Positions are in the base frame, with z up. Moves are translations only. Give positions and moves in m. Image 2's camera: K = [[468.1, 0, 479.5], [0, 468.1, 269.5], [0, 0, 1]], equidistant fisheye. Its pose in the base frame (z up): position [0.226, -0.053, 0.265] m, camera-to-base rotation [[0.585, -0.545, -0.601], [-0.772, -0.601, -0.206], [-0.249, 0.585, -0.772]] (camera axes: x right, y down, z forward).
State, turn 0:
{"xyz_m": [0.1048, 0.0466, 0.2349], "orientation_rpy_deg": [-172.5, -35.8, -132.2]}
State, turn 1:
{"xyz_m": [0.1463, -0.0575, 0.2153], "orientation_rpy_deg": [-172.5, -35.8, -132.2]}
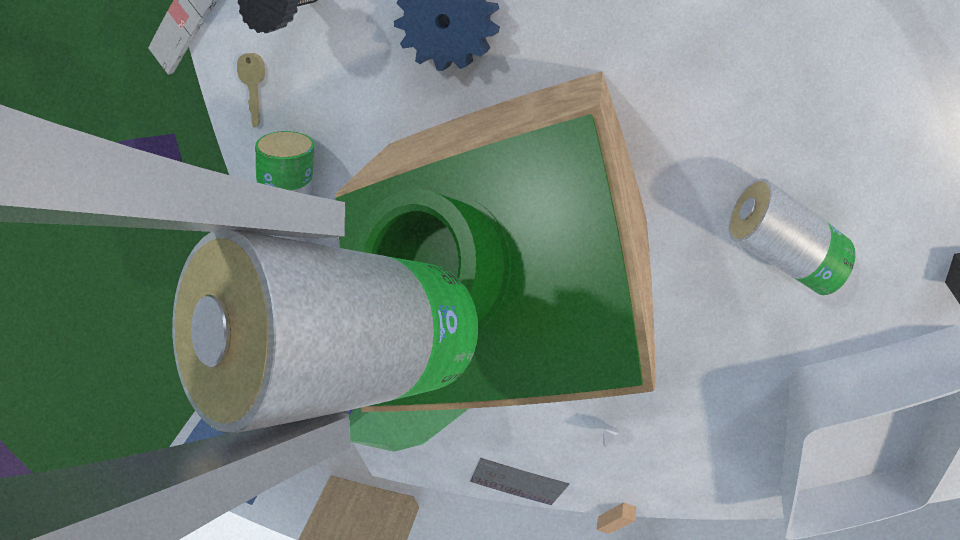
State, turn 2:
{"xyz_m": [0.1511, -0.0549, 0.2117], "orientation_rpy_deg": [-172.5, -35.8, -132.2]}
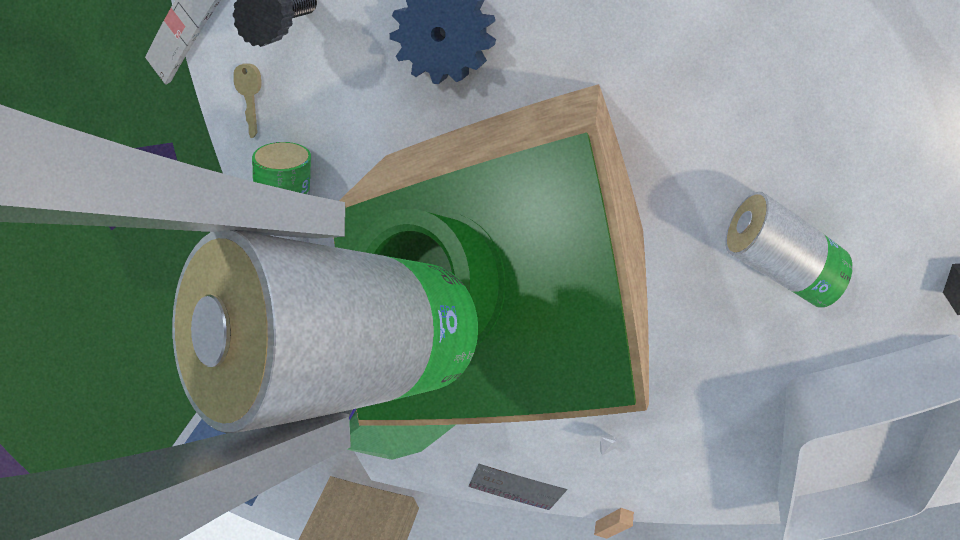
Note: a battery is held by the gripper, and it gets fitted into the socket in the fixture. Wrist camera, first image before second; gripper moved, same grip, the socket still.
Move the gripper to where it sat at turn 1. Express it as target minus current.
[-0.0048, -0.0026, 0.0036]
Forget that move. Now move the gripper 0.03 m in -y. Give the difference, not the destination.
[0.0000, -0.0300, 0.0000]
